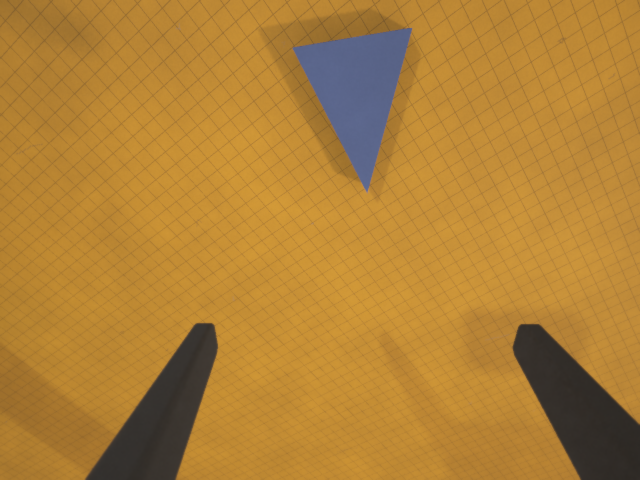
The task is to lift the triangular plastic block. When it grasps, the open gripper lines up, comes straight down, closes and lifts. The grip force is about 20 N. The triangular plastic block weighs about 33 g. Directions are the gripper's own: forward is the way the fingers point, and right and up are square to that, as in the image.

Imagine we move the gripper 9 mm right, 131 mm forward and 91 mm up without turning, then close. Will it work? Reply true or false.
false
